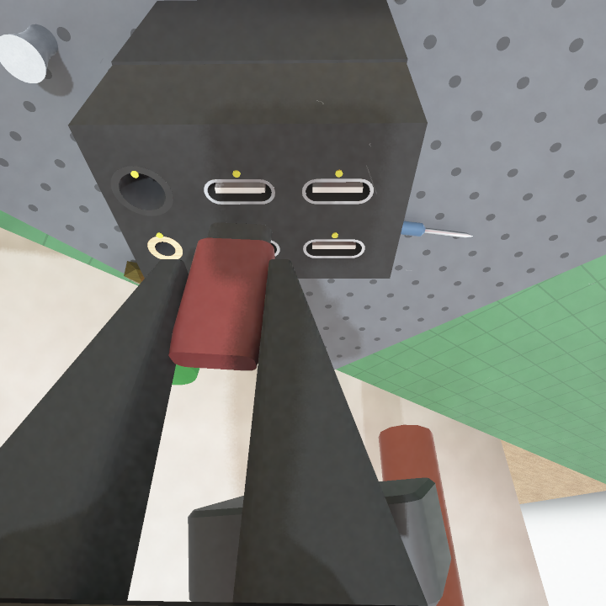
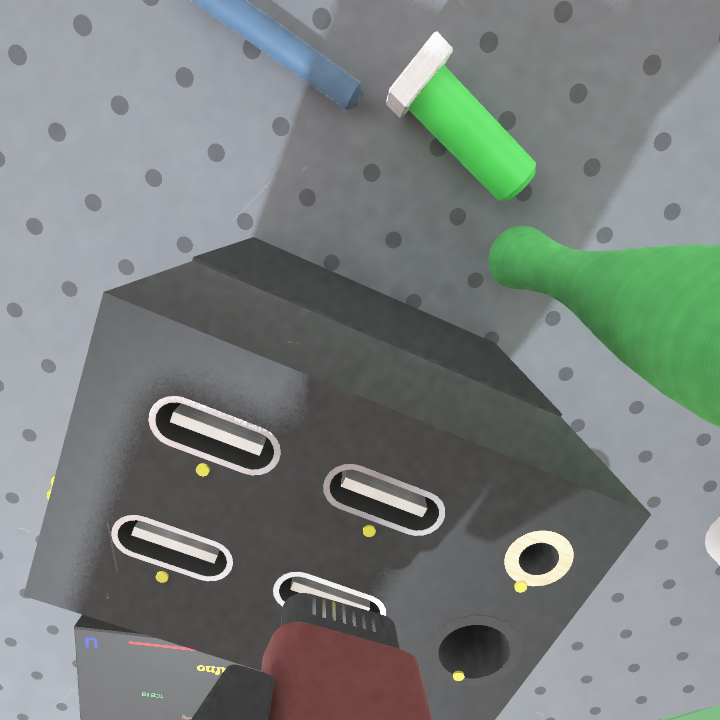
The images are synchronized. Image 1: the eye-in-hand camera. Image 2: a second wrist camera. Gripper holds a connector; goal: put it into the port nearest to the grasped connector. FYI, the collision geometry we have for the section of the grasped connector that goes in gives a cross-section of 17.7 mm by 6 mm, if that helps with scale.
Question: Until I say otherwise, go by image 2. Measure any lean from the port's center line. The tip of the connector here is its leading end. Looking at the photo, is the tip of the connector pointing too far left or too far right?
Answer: It's pointing too far left.
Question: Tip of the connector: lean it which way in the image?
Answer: Right
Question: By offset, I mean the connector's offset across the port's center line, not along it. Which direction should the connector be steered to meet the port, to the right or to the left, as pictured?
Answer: It should be steered to the left.
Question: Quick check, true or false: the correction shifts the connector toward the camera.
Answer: False
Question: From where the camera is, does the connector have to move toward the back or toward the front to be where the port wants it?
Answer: back
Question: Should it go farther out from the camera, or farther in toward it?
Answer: Farther out from the camera, 6.2 mm.
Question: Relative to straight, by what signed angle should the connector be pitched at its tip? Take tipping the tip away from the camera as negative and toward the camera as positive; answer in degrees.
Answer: +4°
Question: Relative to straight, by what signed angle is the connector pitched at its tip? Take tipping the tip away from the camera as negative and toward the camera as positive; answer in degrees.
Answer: -4°
